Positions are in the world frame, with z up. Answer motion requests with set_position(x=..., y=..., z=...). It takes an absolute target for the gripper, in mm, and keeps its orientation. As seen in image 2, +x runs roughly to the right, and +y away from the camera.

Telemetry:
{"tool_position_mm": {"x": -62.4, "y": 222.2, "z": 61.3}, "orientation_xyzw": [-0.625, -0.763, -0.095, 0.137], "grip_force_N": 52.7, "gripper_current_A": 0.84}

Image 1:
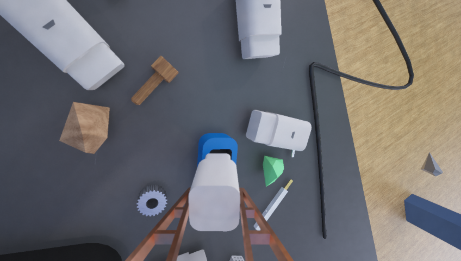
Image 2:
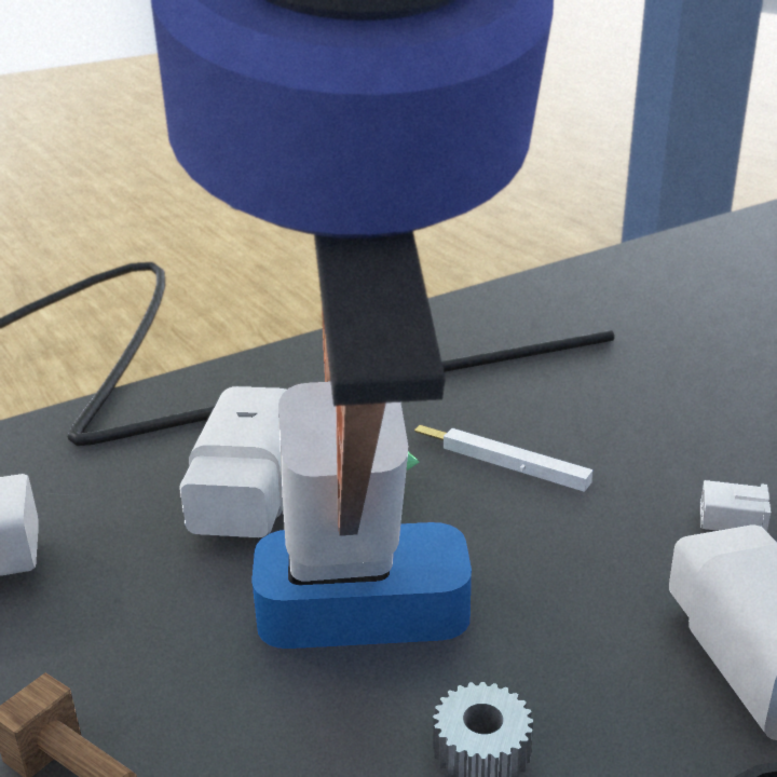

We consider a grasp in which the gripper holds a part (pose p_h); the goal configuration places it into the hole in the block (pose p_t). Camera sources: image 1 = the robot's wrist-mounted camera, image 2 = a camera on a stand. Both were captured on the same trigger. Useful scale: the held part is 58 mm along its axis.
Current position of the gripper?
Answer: {"x": -62.4, "y": 222.2, "z": 61.3}

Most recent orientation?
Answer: [-0.625, -0.763, -0.095, 0.137]
